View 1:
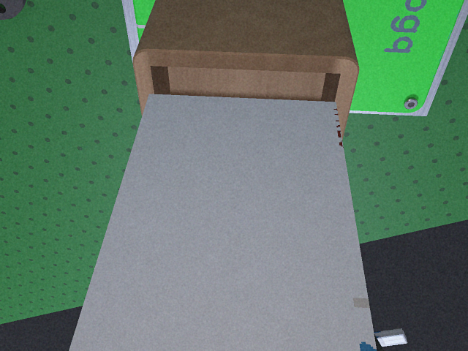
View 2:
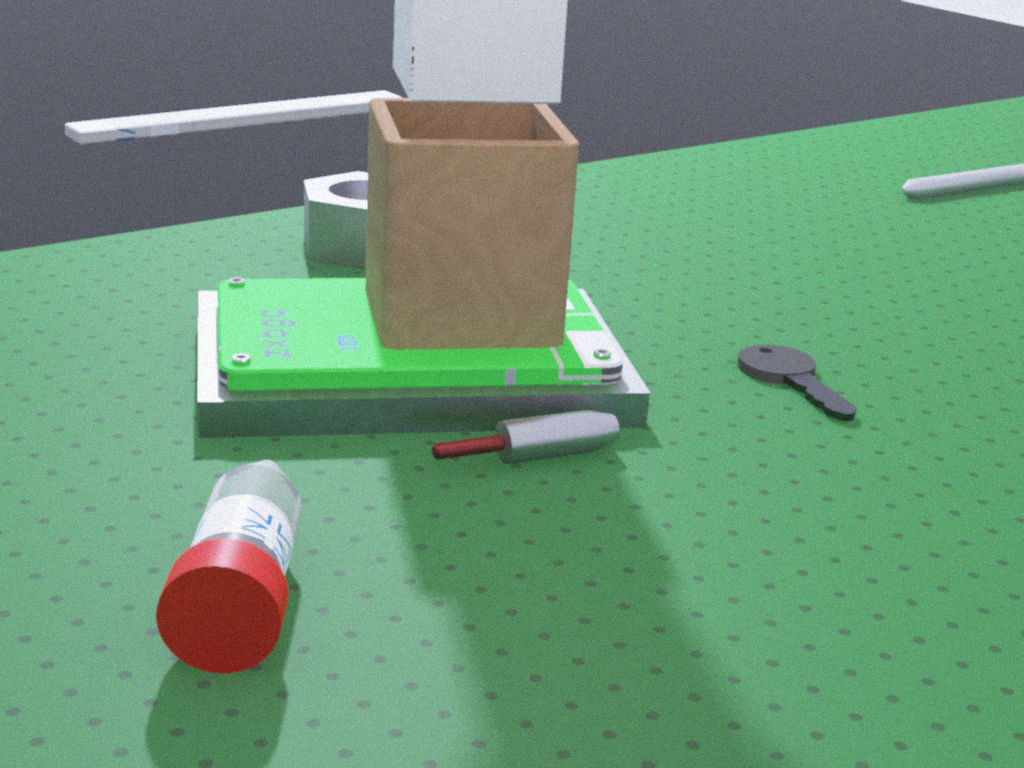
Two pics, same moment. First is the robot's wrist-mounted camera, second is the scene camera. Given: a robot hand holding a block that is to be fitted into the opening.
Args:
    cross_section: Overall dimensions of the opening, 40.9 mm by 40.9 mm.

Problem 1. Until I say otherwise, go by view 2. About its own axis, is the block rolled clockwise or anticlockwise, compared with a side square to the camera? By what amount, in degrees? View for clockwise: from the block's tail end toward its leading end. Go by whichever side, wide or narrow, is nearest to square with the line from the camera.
10 degrees anticlockwise
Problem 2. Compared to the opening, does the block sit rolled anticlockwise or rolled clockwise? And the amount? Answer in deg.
0 degrees
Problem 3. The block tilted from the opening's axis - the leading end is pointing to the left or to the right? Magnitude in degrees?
0 degrees
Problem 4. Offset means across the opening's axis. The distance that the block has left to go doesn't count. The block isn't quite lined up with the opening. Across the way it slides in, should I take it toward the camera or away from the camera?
away
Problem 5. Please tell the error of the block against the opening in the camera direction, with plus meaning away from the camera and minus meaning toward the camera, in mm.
-1.4 mm
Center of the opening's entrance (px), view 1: [242, 140]
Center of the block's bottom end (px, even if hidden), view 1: [240, 162]
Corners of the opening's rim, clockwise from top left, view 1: [150, 65], [340, 73], [314, 199], [168, 191]
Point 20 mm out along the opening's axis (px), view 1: [238, 202]
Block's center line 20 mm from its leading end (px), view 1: [235, 232]
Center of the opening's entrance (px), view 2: [470, 119]
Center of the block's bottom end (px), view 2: [473, 86]
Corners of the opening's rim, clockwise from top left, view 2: [383, 100], [532, 102], [563, 140], [401, 138]
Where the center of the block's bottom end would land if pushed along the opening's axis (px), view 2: [472, 121]
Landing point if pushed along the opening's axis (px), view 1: [241, 136]
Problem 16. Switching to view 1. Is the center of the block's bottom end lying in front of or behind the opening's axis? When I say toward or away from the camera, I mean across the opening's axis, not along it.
In front
